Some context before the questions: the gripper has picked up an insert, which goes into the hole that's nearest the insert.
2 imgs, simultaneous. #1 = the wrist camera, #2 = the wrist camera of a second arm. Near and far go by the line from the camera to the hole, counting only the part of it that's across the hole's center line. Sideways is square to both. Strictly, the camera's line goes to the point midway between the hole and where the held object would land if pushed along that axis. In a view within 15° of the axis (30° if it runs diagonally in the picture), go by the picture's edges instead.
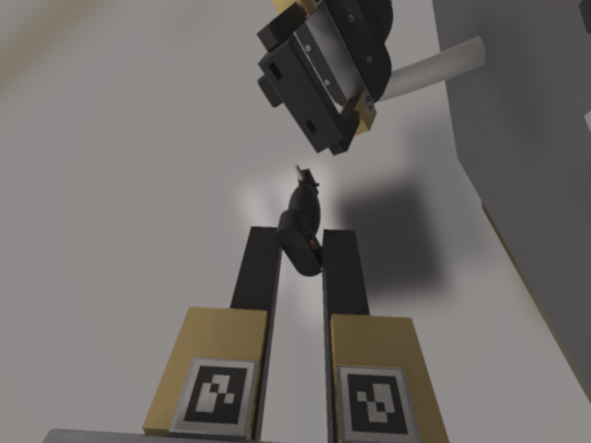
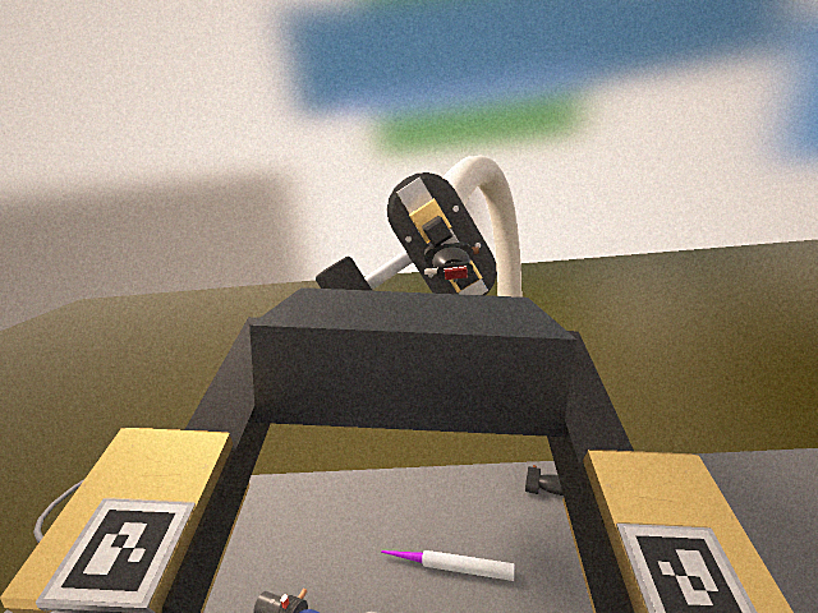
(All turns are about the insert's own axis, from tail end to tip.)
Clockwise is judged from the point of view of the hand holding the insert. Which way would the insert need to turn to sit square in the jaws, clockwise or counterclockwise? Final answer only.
Clockwise
